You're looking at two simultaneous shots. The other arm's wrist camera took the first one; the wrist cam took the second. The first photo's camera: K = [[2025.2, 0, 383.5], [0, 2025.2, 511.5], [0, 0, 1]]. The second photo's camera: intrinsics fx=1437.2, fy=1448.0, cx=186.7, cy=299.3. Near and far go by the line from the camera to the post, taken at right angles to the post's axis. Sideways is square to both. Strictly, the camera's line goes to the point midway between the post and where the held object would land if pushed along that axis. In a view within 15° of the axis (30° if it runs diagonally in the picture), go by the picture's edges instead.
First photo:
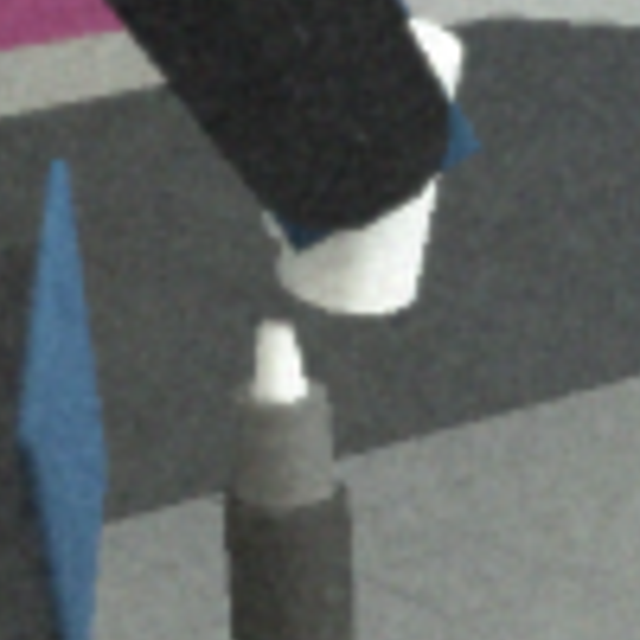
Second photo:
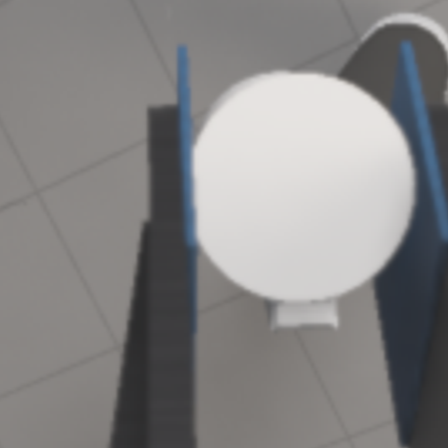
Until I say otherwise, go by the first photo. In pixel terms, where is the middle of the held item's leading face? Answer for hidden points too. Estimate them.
[345, 283]
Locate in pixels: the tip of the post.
[275, 326]
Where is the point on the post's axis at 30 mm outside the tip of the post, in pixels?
[259, 55]
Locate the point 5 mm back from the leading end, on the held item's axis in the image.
[352, 243]
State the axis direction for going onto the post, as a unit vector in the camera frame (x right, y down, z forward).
[0.04, 0.93, 0.36]
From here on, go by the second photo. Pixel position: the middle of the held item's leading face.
[279, 162]
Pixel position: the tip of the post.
[311, 244]
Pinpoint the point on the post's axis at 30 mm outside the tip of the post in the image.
[249, 361]
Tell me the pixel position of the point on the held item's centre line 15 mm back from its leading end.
[289, 174]
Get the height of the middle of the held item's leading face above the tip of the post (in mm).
4
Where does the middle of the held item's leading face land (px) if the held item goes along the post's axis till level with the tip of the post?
[286, 152]
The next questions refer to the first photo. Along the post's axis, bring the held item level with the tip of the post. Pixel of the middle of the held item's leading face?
[347, 314]
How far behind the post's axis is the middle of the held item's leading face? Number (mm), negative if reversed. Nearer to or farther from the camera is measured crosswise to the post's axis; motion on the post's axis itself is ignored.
3
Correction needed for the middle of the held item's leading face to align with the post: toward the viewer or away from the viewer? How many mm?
3 mm toward
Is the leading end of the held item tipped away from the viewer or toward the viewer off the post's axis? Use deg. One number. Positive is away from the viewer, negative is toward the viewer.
11.3
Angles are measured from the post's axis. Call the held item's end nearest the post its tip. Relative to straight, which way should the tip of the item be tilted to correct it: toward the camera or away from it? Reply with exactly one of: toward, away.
toward
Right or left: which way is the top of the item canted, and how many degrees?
Right, 11.4 degrees
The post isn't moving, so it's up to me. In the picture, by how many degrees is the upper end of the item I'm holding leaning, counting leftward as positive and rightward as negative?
-11.4°
